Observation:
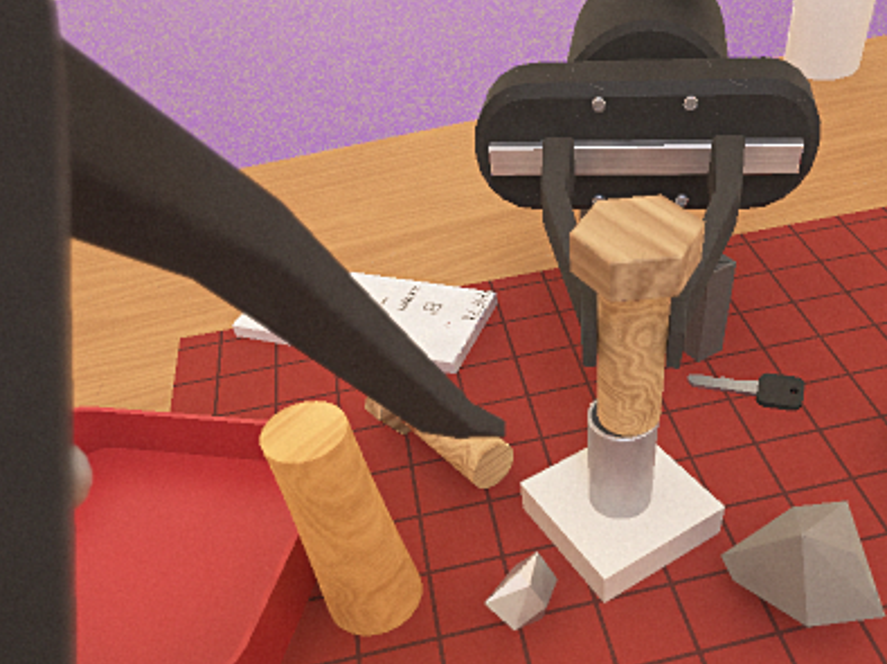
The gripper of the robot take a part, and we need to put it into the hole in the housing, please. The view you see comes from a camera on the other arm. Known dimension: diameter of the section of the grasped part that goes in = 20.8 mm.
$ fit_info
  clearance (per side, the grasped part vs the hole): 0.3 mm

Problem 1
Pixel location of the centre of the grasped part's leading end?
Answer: x=629, y=413
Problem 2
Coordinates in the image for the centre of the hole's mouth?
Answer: x=622, y=414
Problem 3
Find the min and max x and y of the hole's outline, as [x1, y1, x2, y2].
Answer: [591, 393, 655, 437]
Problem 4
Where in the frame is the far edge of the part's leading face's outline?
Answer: x=629, y=392
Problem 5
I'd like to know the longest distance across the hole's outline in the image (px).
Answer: 64 px
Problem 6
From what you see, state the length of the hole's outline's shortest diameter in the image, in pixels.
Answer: 44 px
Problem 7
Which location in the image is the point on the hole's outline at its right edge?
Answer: x=655, y=415
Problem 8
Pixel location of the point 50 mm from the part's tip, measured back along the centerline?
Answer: x=634, y=284
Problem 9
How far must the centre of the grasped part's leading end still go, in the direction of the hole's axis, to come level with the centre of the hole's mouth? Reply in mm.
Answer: 0.1 mm
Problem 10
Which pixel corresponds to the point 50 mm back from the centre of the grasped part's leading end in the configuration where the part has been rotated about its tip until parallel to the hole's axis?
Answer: x=634, y=284
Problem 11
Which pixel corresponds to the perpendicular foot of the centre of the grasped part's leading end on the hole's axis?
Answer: x=622, y=414
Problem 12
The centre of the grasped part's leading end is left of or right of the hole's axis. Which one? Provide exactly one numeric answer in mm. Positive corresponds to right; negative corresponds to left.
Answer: 2.1
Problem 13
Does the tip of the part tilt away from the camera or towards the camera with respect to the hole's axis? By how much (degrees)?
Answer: 0 deg
